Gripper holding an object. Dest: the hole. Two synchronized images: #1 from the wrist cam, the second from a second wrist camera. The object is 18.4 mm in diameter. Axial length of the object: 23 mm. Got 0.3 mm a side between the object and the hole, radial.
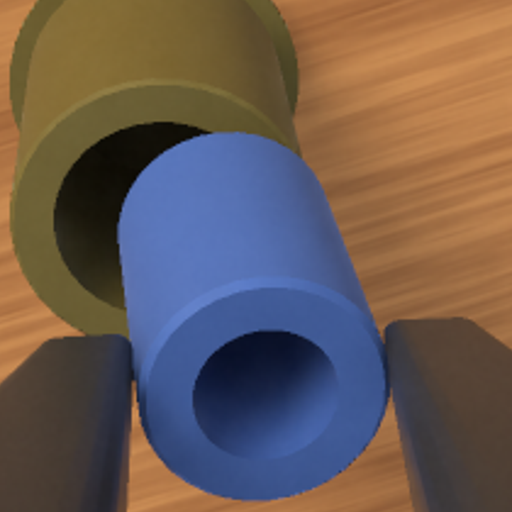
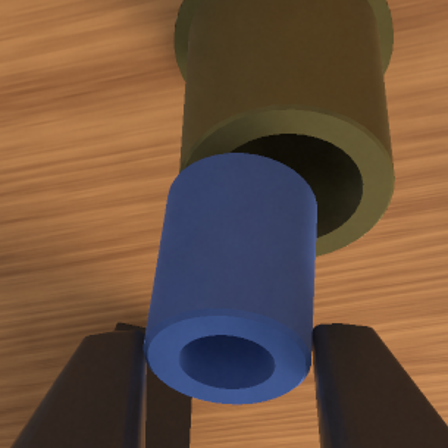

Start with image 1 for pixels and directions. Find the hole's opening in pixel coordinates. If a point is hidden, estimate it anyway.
(161, 220)
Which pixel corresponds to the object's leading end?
(224, 230)
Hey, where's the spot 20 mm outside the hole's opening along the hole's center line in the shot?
(168, 359)
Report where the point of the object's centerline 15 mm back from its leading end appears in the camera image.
(250, 332)
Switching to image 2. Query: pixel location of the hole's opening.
(286, 192)
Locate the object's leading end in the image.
(242, 209)
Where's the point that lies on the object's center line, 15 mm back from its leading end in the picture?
(232, 306)
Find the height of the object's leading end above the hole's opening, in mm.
2.7
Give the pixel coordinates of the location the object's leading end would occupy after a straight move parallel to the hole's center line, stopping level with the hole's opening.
(242, 193)
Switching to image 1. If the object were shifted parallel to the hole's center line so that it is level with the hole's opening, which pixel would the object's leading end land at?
(222, 213)
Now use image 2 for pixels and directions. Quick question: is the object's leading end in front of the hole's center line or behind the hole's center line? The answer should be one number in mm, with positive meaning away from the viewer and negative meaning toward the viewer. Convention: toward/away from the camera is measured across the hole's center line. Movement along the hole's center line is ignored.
+0.1
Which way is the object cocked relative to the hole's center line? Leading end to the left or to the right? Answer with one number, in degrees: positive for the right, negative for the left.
+4
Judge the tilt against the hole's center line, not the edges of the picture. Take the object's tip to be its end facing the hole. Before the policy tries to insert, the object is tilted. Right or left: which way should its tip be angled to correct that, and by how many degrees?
Left, 4 degrees
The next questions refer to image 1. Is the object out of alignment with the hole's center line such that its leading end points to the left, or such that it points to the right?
left
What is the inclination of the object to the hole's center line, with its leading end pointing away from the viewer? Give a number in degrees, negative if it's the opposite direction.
0
